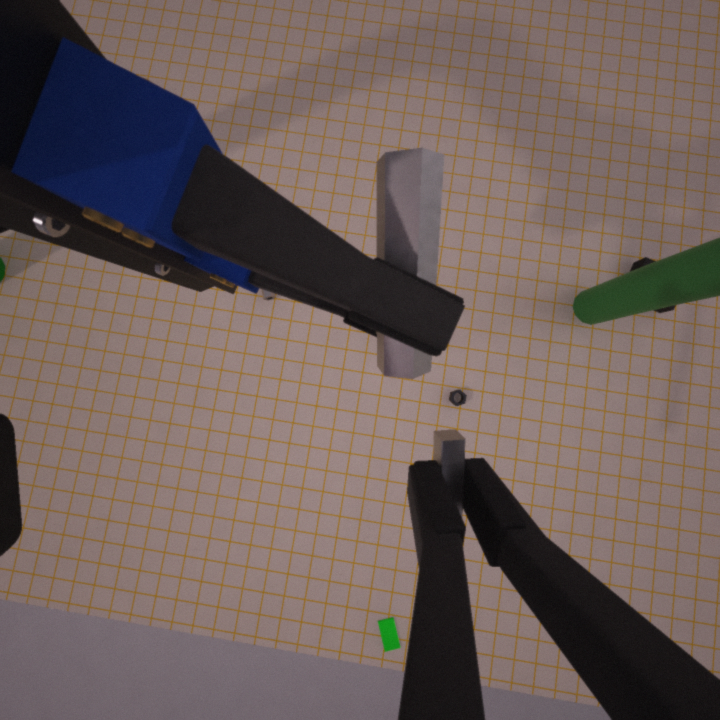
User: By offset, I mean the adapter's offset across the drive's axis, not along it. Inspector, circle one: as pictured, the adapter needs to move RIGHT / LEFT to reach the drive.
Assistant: Right

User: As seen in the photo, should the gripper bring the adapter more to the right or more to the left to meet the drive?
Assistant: It should bring it more to the right.

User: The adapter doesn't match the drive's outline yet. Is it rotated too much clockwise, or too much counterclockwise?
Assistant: It's rotated too much counterclockwise.

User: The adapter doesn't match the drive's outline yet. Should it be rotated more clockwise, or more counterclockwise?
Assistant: It should be rotated more clockwise.

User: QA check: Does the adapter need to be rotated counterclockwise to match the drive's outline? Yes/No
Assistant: No

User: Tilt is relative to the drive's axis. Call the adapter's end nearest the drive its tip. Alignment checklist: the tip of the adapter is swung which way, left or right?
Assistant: left

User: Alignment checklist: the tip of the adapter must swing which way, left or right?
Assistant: right

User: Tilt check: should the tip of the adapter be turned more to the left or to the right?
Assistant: right

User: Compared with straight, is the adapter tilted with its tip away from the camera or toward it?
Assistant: It's tilted with its tip away from the camera.

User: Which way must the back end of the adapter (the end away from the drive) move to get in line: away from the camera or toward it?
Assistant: Away from the camera

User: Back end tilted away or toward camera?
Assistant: toward
